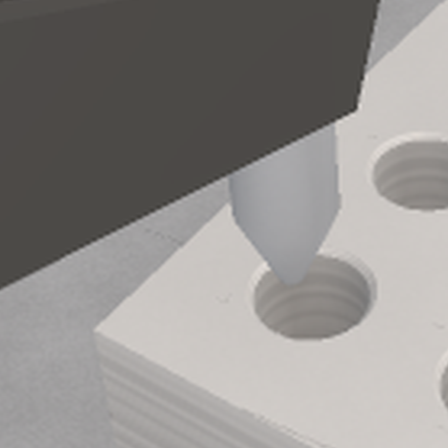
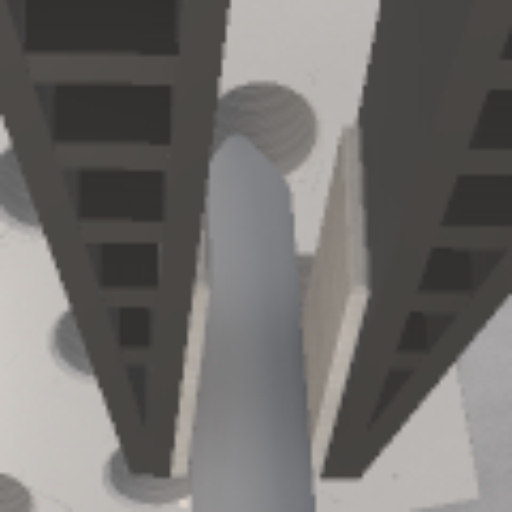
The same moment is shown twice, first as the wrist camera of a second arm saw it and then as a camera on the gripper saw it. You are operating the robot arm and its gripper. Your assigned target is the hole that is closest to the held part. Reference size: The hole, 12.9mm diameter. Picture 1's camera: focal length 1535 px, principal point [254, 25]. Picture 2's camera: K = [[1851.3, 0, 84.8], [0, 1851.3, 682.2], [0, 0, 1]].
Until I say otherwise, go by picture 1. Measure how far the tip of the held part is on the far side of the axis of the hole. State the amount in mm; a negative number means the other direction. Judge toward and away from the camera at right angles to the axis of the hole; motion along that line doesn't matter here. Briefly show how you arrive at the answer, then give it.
Picture 1: tip at [291, 275], hole at [311, 291]
Picture 2: tip at [236, 145], hole at [258, 138]
Let g be the gap along the axis, d the offset away from picture 1's camera, and s the offset to the right in picture 1
s ≈ -1.9 mm
In picture 1 it looks 1.8 mm out along the axis: 0.71 g + 0.71 d + 0.01 s = 1.8
In picture 2 it looks -2.4 mm across the axis (right is positive): 0.73 d - 0.68 s = -2.4
Solving: g = 7.6 mm, d = -5.1 mm
Answer: -5.1
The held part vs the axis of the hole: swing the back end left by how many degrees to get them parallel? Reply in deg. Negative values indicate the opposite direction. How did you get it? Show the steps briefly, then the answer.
Tip at [291, 275]
10 mm back along its center line: [285, 203]
If it were straight, that would be at [285, 202]
The difference has a component of 0.0 px right
At about 10.04 px/mm, that's 0.0 / 10.04 = 0.0 mm
Its back end leans asin(0.0 / 10) = 0° that way
Answer: 0
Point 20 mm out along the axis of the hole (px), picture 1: [300, 150]
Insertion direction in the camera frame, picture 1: [0.07, 0.81, 0.57]
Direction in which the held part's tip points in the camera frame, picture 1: [0.07, 0.81, 0.59]
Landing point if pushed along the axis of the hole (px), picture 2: [233, 102]
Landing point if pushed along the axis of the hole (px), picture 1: [295, 327]
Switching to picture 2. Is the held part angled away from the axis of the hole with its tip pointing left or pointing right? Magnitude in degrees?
1° right
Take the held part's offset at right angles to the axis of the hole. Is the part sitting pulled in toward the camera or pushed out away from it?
Pulled in toward the camera, 4.9 mm.
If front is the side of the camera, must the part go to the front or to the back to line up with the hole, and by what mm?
To the back, 4.9 mm.
